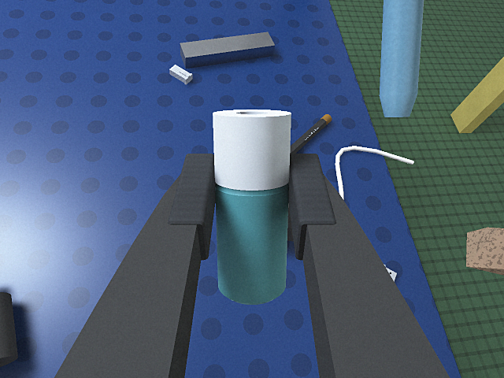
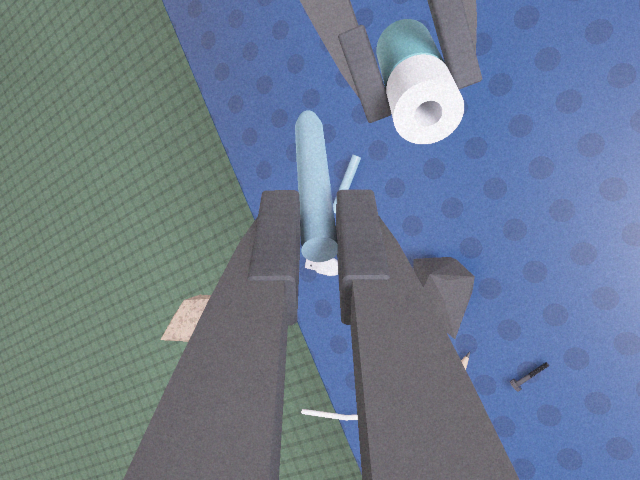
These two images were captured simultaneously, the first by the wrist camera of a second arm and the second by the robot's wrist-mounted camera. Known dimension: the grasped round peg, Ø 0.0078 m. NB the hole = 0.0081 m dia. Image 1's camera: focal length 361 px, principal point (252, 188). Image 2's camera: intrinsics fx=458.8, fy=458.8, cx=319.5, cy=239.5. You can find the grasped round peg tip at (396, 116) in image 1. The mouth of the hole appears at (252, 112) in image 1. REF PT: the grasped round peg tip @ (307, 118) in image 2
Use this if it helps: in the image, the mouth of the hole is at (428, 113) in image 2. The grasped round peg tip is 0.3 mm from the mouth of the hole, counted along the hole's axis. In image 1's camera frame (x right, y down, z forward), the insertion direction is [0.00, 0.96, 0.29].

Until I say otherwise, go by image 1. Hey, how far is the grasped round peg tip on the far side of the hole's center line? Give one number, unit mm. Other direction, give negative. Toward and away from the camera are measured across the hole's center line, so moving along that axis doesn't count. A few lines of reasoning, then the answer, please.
Image 1: leading end at (396, 116), hole at (252, 112)
Image 2: leading end at (307, 118), hole at (428, 113)
Let g be the gap along the axis, d the offset away from image 1's camera, and s the offset to the right in image 1
s ≈ 34.1 mm
In image 1 it looks -0.8 mm out along the axis: 1.0 g + 0.09 d - 0.02 s = -0.8
In image 2 it looks -12.3 mm out along the axis: 0.51 g + 0.83 d - 0.21 s = -12.3
Solving: g = 0.5 mm, d = -6.5 mm
Answer: -6.5

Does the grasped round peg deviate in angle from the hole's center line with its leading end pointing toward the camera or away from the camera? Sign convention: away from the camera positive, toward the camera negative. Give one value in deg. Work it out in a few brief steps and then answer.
Leading end at (396, 116)
20 mm back along its center line: (402, 19)
If it were straight, that would be at (408, 18)
The difference has a component of 1.3 px away from the camera
At about 1.28 px/mm, that's 1.3 / 1.28 = 1.0 mm
Its rear end leans asin(1.0 / 20) = 3° that way, so its leading end points toward the camera
Answer: -3

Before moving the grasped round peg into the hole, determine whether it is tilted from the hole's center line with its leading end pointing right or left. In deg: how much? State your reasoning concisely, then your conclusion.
Leading end at (396, 116)
20 mm back along its center line: (402, 19)
If it were straight, that would be at (408, 18)
The difference has a component of 4.9 px left
At about 5.07 px/mm, that's 4.9 / 5.07 = 1.0 mm
Its rear end leans asin(1.0 / 20) = 3° that way, so its leading end points right
Answer: Right, 3°

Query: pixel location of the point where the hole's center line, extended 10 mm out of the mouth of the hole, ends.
(252, 72)

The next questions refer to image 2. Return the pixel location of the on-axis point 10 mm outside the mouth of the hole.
(435, 131)

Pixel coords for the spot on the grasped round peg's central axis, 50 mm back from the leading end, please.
(319, 242)

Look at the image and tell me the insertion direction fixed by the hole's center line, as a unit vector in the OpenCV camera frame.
[-0.01, -0.69, 0.73]

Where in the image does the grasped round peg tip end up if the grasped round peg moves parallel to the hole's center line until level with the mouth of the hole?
(307, 118)

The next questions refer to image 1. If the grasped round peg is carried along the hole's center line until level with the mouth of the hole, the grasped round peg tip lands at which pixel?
(396, 118)
